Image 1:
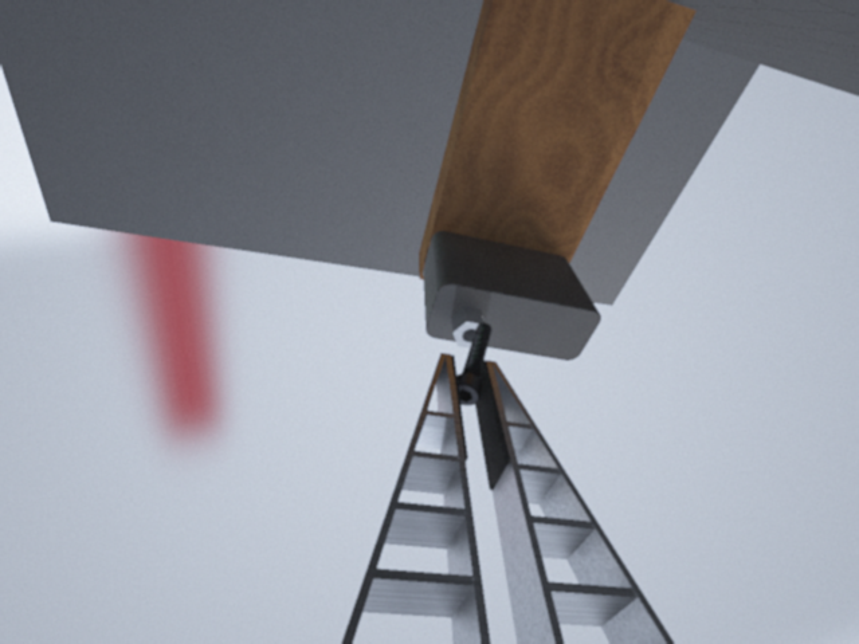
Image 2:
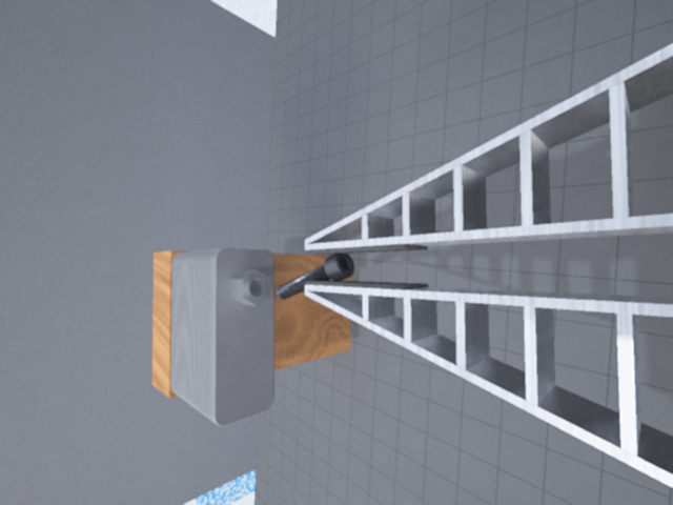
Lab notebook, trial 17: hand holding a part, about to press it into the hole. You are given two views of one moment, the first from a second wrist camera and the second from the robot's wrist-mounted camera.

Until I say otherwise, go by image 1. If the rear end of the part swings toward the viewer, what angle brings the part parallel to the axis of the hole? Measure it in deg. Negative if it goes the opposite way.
-8

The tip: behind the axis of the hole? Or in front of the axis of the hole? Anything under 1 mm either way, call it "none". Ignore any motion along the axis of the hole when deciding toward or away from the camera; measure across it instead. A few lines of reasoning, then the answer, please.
Image 1: tip at (484, 328), hole at (470, 335)
Image 2: tip at (282, 292), hole at (257, 288)
Let g be the gap along the axis, d the offset away from image 1's camera, and s the offset to the right in image 1
s ≈ 5.6 mm
In image 1 it looks -1.7 mm out along the axis: 0.64 g + 0.77 d - 0.02 s = -1.7
In image 2 it looks 10.1 mm out along the axis: 0.52 g - 0.71 d + 0.47 s = 10.1
Solving: g = 5.4 mm, d = -6.6 mm
So: In front
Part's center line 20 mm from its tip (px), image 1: (474, 360)
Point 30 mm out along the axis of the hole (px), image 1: (480, 391)
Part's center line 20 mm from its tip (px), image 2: (312, 278)
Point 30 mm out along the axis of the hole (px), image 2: (305, 291)
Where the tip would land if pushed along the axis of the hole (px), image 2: (274, 292)
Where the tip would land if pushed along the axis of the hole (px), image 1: (482, 320)

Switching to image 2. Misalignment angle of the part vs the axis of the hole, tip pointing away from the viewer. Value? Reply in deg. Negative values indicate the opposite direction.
+3

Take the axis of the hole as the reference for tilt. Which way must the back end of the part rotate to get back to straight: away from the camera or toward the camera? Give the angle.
Away from the camera, 3°

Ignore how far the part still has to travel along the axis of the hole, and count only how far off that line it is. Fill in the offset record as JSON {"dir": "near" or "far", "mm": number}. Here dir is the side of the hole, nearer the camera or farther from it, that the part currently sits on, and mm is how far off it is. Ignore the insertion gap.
{"dir": "far", "mm": 8.5}

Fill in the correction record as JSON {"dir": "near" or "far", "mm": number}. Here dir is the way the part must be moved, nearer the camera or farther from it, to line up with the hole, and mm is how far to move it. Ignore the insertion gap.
{"dir": "near", "mm": 8.5}
